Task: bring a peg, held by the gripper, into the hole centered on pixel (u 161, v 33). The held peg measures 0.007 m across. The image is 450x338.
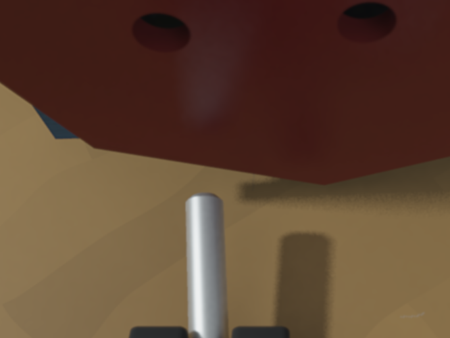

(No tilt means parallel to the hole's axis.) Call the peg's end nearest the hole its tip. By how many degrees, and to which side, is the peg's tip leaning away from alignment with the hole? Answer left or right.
4.5 degrees, left
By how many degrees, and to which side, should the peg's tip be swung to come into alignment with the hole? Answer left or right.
4.5 degrees, right
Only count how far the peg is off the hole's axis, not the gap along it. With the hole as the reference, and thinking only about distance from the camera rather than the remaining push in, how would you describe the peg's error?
Further from the camera than the target
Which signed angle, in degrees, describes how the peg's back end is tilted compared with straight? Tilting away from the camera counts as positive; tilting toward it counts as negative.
+5.5°
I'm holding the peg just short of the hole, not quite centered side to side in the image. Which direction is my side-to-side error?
Rightward.
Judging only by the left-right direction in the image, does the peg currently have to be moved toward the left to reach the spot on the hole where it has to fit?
Yes
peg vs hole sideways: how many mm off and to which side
9 mm, right
